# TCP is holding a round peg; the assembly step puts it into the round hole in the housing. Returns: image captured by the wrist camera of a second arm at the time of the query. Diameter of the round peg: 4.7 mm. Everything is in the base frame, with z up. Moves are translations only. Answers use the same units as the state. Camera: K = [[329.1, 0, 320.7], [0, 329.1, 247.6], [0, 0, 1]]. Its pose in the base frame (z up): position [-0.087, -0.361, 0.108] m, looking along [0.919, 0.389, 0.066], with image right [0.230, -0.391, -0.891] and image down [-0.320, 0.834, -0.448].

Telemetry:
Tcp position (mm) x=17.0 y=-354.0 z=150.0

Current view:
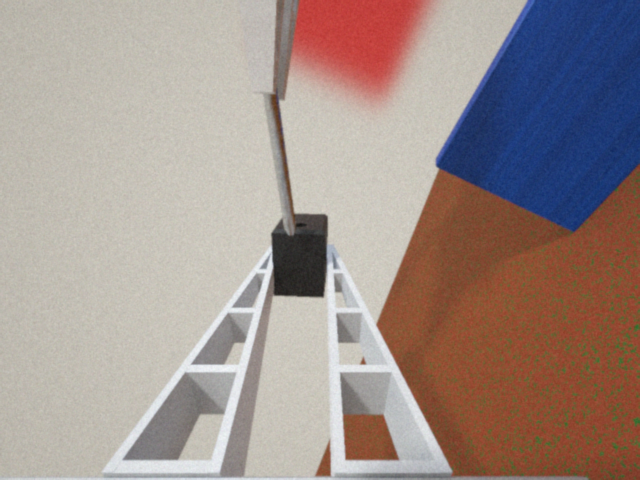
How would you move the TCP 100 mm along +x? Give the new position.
x=117.0 y=-354.0 z=150.0
